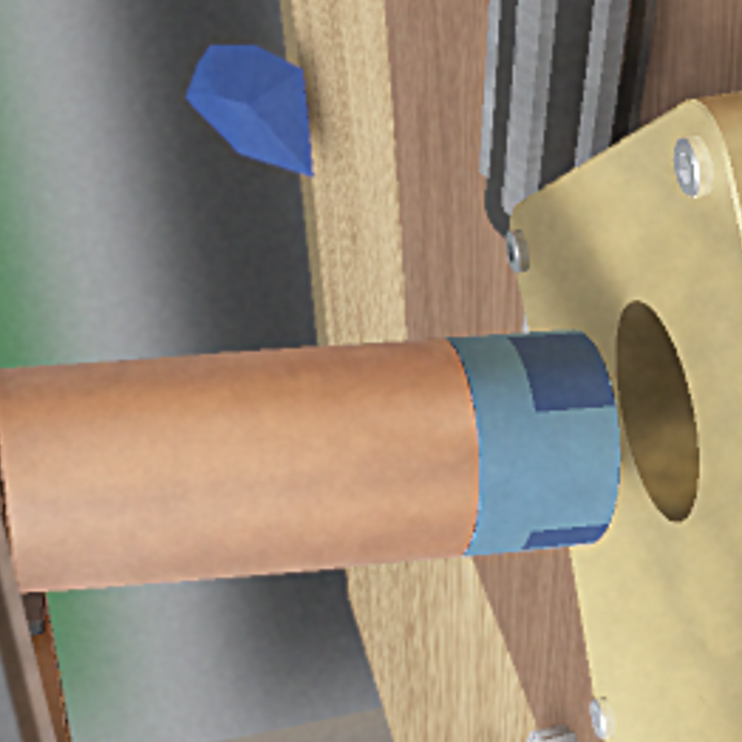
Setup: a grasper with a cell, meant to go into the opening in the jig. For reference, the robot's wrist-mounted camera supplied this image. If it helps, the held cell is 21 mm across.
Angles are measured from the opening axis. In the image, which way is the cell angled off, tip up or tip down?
Tip down

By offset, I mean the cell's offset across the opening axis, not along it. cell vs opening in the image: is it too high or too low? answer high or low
low

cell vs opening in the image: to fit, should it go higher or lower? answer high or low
high

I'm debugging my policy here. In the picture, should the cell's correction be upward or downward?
Upward

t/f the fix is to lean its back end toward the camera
false

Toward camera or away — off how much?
3.7 mm away from the camera.

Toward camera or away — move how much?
3.7 mm toward the camera.

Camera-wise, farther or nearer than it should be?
Farther
